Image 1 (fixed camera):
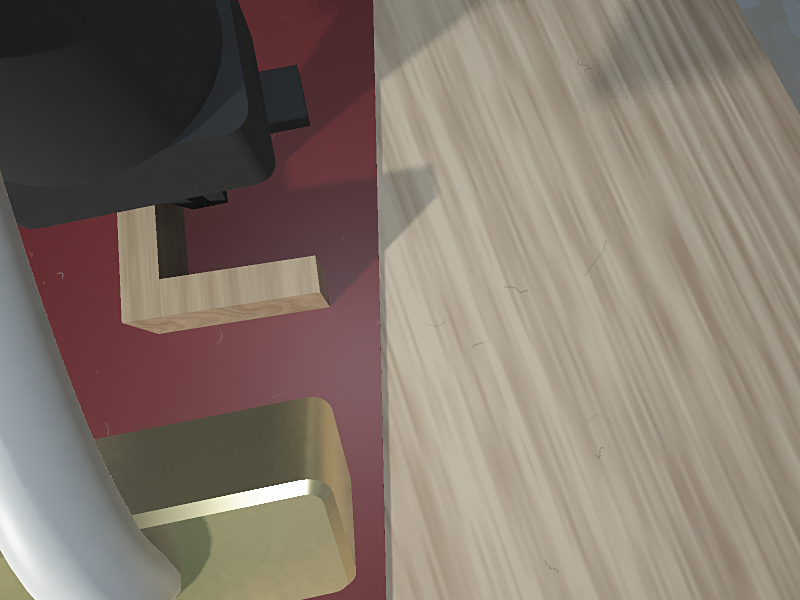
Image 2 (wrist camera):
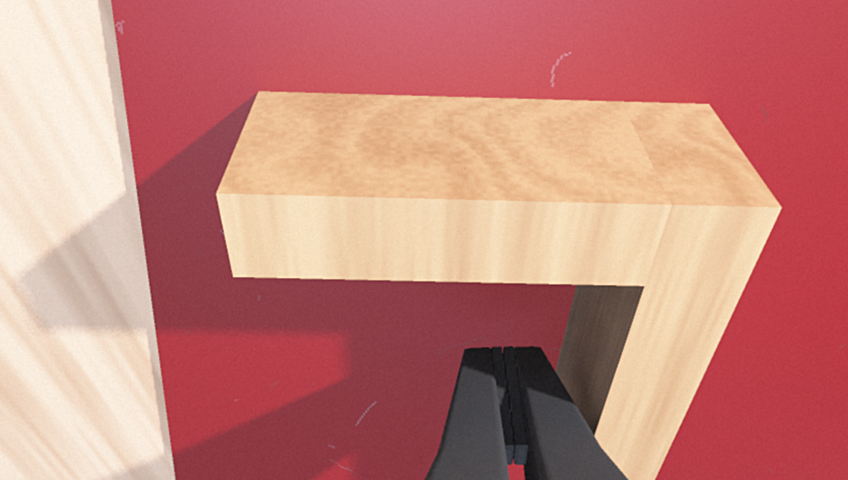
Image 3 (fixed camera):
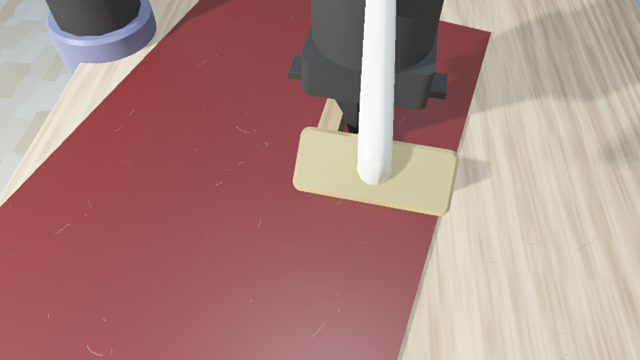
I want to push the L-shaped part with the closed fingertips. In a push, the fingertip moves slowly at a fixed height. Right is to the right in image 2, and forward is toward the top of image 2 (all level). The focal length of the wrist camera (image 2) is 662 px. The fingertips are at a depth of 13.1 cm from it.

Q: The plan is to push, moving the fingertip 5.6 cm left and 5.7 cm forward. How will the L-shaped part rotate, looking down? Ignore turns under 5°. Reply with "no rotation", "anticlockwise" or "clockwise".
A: clockwise

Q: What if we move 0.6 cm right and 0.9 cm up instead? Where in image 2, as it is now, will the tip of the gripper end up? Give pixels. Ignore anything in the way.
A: (540, 393)

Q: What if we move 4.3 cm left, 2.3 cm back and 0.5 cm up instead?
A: (296, 445)
